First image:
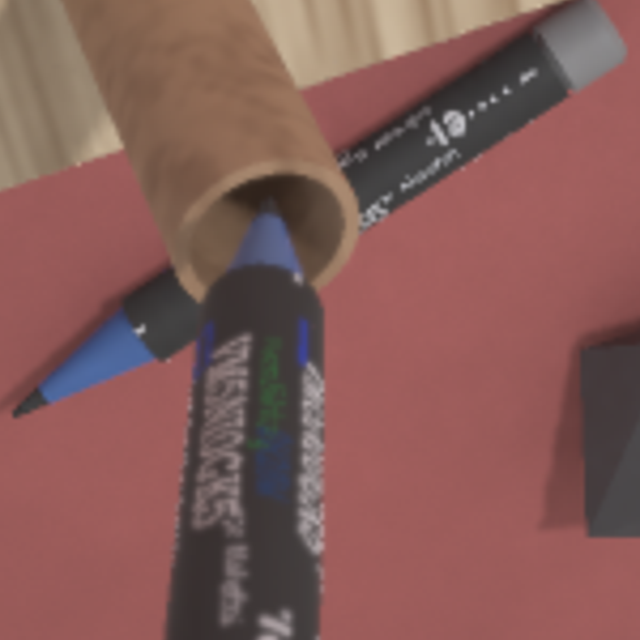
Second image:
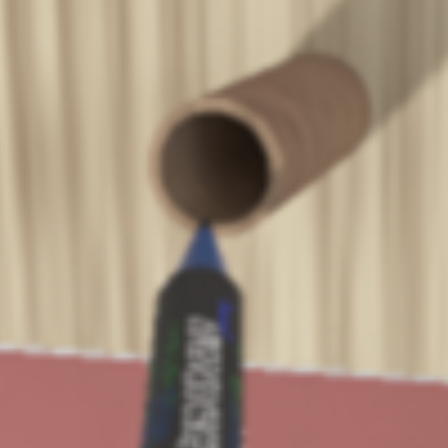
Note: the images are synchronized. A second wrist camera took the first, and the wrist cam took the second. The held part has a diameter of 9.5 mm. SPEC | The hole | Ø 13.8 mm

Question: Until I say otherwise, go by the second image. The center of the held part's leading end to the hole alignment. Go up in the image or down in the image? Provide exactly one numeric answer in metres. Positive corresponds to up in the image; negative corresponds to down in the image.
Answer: 0.006
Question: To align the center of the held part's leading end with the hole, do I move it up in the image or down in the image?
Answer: Up
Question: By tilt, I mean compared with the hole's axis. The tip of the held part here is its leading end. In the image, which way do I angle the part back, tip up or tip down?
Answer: Tip down
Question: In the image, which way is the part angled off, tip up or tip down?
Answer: Tip up
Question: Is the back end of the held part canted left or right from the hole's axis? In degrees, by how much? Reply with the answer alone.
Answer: 15° right
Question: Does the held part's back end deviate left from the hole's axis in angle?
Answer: No
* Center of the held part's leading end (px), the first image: (268, 203)
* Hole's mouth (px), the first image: (267, 239)
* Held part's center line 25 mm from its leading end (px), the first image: (259, 354)
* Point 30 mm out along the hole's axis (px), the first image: (381, 477)
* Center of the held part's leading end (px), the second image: (205, 220)
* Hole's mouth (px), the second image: (214, 168)
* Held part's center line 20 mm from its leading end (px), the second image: (199, 306)
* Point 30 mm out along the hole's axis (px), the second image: (124, 221)
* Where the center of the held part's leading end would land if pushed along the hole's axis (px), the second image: (210, 216)
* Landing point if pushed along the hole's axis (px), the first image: (261, 187)
